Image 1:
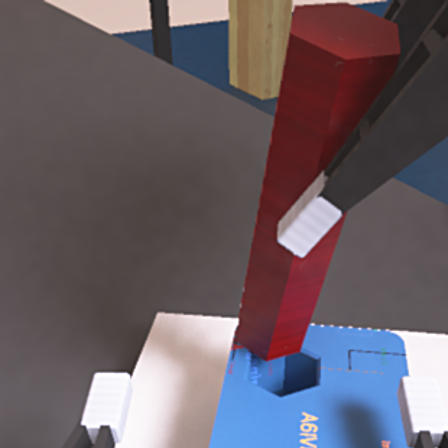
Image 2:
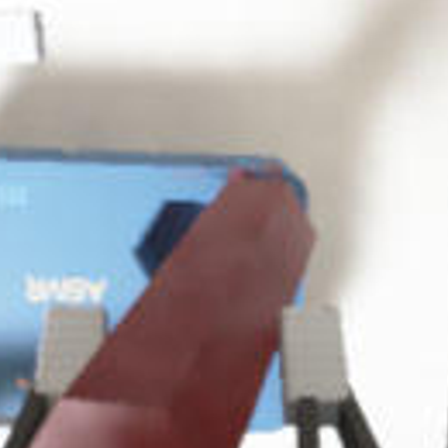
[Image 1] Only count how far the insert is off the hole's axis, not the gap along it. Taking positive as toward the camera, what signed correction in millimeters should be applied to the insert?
+11.9 mm
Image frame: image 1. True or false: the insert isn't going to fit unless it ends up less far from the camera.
True
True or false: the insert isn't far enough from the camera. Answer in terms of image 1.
False
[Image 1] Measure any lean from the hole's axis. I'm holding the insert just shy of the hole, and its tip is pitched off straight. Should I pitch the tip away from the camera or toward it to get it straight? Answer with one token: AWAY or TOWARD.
TOWARD
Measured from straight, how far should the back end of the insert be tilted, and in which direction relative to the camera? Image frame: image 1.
13°, away from the camera
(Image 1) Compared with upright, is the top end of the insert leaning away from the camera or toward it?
toward
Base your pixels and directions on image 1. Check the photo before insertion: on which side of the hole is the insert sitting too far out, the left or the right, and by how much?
The left, 4.7 mm
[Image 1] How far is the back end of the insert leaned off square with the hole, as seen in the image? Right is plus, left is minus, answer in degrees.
8°
